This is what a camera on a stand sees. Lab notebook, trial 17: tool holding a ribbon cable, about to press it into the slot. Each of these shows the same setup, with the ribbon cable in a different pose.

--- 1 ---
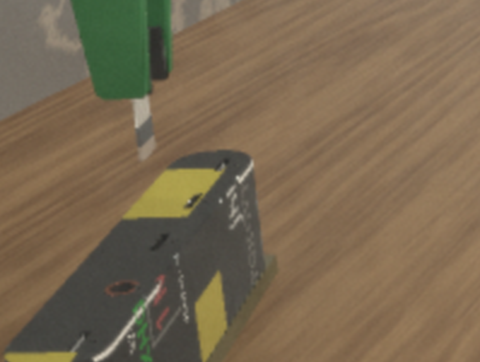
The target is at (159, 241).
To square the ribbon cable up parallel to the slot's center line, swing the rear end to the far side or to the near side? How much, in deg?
0.0°

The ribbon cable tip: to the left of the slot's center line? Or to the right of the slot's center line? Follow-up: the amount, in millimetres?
0.0 mm
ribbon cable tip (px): (147, 154)
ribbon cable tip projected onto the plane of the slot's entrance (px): (159, 241)

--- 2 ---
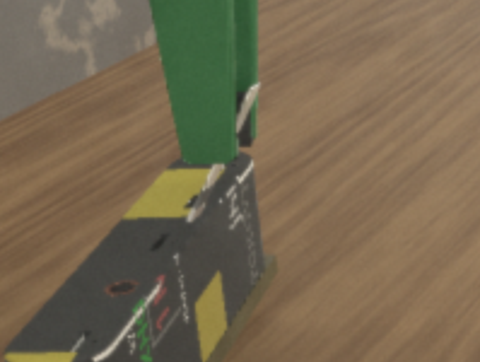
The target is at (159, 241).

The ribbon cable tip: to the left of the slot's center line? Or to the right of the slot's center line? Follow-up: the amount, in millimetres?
right, 10.3 mm
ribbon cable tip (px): (193, 217)
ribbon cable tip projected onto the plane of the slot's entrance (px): (197, 245)

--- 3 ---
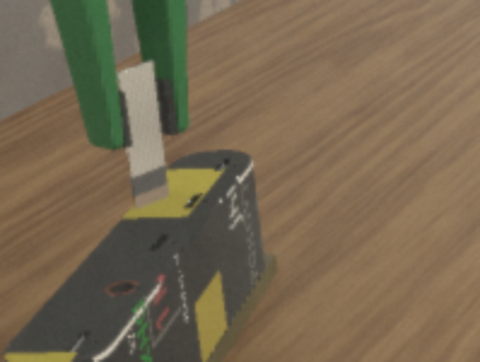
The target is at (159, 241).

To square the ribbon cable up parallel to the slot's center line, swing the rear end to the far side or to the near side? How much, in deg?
far side, 8.1°

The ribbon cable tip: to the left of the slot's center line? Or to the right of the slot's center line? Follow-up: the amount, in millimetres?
left, 0.7 mm
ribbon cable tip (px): (151, 202)
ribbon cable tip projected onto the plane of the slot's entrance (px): (158, 248)

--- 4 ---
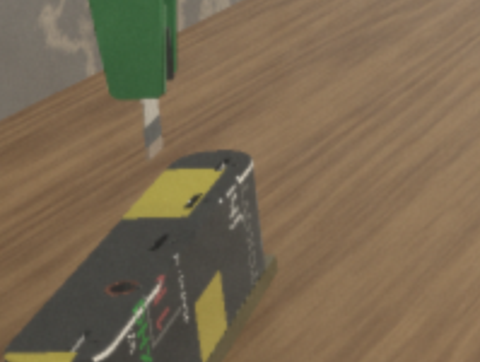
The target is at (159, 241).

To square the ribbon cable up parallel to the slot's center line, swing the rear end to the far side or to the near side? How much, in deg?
far side, 1.0°

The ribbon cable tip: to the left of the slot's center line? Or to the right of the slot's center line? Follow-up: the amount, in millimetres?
right, 2.0 mm
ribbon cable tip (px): (154, 153)
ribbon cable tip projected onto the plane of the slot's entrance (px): (166, 241)

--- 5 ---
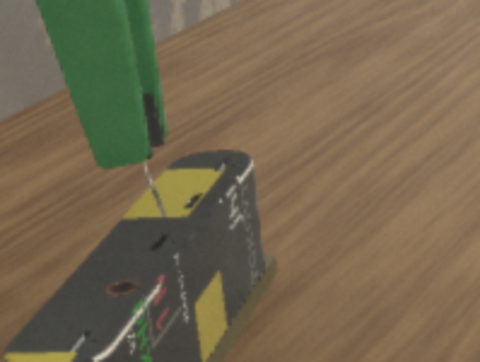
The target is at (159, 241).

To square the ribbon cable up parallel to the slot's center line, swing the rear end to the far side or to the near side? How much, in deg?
far side, 12.5°

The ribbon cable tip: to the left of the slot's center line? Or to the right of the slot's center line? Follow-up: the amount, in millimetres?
right, 1.7 mm
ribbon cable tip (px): (161, 208)
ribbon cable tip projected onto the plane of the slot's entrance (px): (164, 229)

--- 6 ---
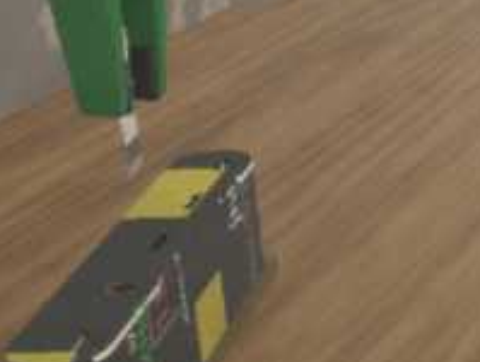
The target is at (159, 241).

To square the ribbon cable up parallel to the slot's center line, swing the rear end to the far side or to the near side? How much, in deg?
far side, 0.5°

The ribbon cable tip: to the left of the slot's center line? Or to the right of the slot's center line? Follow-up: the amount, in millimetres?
left, 4.3 mm
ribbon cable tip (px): (134, 172)
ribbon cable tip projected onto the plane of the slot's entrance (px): (144, 242)

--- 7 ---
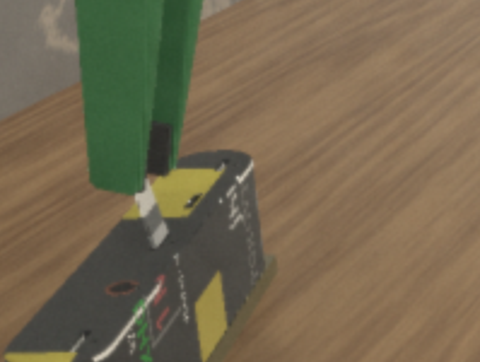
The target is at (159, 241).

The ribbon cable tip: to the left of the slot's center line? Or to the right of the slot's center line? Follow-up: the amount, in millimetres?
right, 0.3 mm
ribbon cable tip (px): (160, 240)
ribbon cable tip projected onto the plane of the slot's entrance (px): (160, 242)

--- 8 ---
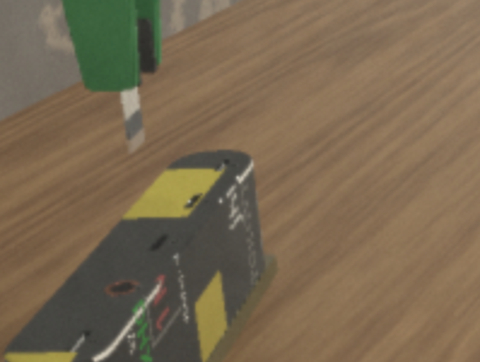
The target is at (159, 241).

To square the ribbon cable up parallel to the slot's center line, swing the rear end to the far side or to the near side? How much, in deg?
0.0°

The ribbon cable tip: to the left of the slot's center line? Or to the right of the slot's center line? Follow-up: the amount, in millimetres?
left, 2.7 mm
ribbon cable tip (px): (136, 146)
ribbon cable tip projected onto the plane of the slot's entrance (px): (150, 241)
